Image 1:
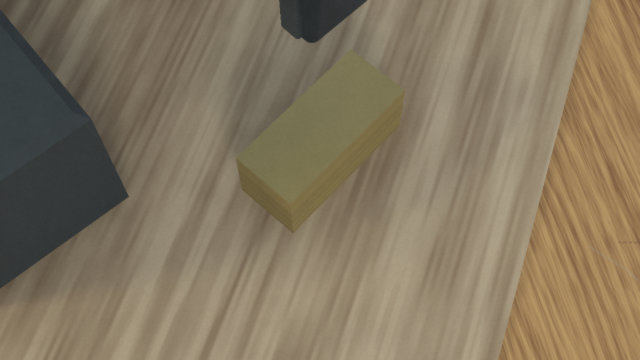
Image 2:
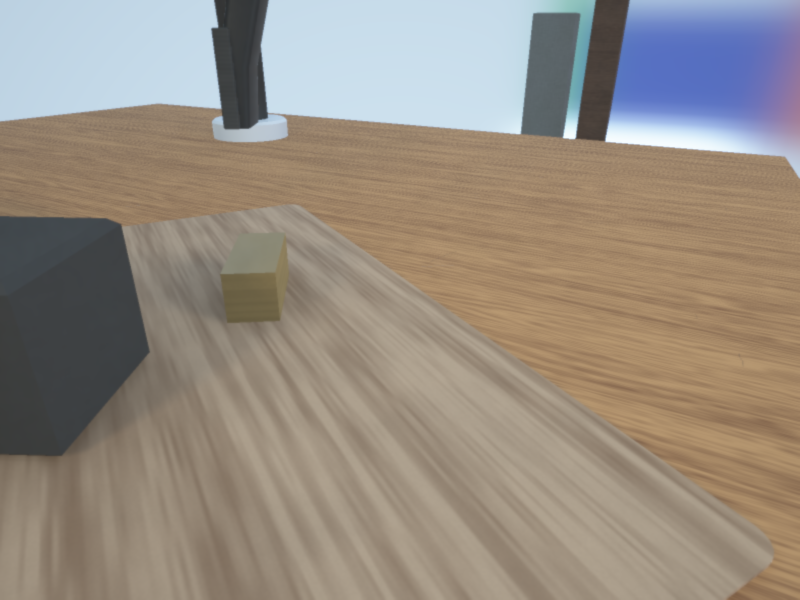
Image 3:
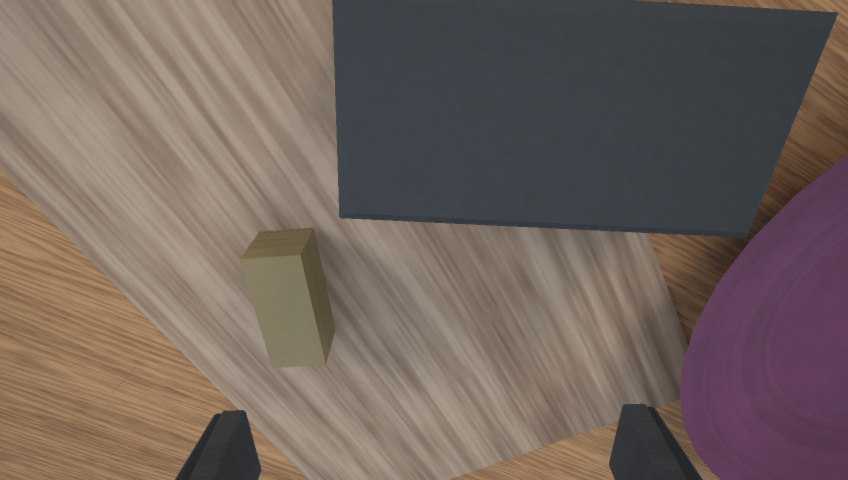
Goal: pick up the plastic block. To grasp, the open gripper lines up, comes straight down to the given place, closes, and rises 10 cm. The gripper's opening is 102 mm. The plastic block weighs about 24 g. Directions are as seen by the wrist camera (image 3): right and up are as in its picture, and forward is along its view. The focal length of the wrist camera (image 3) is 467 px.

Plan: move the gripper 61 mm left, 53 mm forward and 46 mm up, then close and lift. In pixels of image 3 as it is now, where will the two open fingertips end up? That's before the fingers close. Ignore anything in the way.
(150, 268) and (406, 263)

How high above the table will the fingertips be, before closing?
10 mm

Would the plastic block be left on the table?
No
